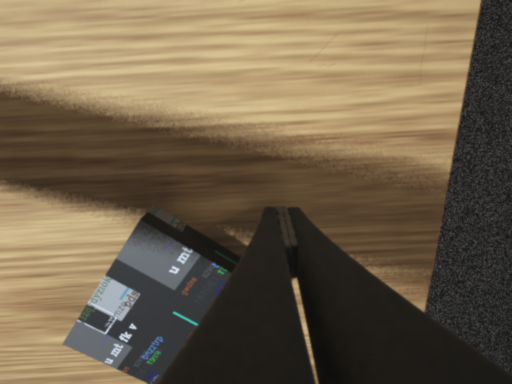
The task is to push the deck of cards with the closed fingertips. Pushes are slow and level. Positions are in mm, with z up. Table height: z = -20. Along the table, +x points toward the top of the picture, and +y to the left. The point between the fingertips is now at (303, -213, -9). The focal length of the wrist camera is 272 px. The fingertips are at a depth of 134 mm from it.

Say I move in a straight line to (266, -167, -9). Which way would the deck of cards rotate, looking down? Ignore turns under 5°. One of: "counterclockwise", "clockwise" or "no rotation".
no rotation

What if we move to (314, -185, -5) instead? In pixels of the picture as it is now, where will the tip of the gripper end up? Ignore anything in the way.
(221, 202)

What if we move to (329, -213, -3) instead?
(284, 172)
